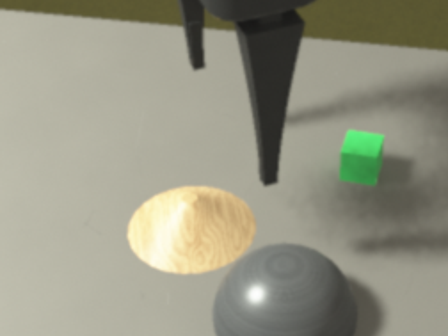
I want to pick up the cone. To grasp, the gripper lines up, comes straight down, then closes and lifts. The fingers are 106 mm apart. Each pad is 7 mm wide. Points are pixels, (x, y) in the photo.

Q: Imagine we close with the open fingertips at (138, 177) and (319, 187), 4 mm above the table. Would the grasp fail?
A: Yes
